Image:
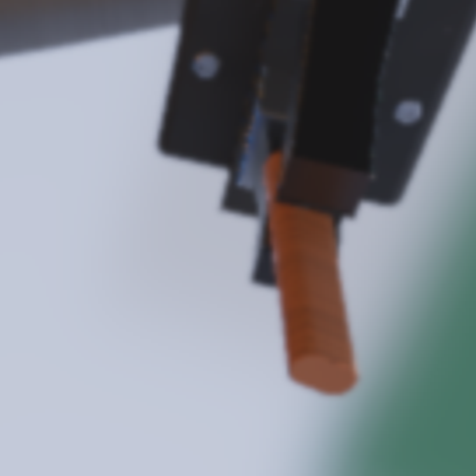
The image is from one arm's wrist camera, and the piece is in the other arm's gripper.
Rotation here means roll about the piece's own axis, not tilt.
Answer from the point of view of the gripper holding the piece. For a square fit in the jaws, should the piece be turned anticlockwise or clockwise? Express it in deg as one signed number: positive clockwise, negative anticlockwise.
17
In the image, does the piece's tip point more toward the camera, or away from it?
toward
